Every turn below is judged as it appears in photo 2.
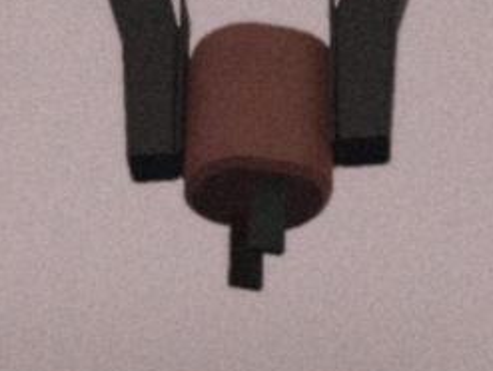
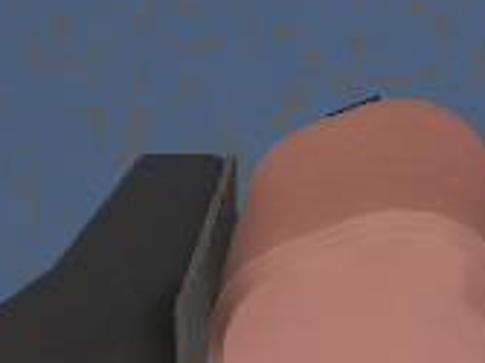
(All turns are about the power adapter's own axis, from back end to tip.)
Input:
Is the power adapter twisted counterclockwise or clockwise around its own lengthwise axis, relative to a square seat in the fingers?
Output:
counterclockwise
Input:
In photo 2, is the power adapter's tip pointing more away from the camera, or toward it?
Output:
away
